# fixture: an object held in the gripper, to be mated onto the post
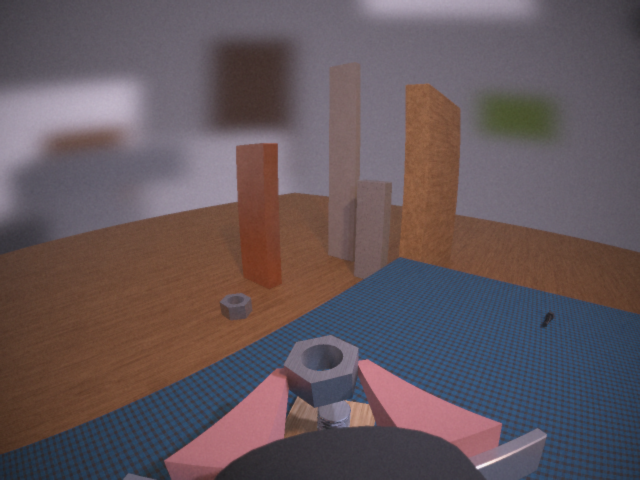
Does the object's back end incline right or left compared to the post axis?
left
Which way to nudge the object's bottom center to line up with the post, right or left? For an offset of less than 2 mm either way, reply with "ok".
right
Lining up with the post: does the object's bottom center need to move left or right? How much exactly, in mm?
7.0 mm right
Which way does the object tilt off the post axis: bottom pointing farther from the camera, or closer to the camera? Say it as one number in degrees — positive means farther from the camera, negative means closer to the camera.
0
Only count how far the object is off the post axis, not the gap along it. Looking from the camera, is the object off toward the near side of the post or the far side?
Near side
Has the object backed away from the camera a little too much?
No
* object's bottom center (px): (324, 381)
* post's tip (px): (334, 409)
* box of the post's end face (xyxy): [318, 398, 349, 420]
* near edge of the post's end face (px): (334, 420)
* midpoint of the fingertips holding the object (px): (322, 370)
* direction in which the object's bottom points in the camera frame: [0.07, 0.96, 0.29]
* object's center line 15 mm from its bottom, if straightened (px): (324, 363)
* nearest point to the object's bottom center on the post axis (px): (335, 374)
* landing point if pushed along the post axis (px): (323, 416)
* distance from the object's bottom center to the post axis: 10.1 mm
